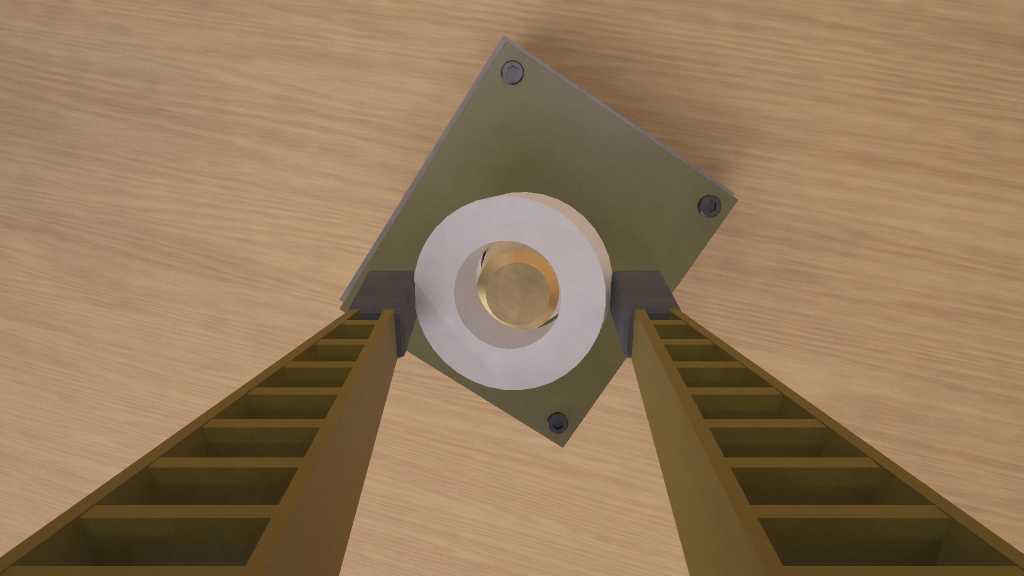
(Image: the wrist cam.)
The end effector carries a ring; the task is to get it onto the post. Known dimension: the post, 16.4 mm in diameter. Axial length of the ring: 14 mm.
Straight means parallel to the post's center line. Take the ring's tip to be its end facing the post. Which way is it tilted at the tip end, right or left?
right

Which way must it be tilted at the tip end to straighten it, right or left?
left

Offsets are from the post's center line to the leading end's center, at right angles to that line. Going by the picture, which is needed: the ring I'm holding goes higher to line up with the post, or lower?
lower

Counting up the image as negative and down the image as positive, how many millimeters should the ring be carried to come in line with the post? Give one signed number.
+4.4 mm

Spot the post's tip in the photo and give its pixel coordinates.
[517, 294]

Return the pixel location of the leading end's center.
[523, 281]

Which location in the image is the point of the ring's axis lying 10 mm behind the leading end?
[511, 291]

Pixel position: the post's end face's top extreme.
[517, 262]

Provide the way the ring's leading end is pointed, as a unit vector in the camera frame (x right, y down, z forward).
[0.21, -0.18, 0.96]

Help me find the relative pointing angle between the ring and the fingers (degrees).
17

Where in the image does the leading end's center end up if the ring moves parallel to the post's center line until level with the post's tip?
[523, 271]

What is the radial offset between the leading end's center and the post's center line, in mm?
4.5
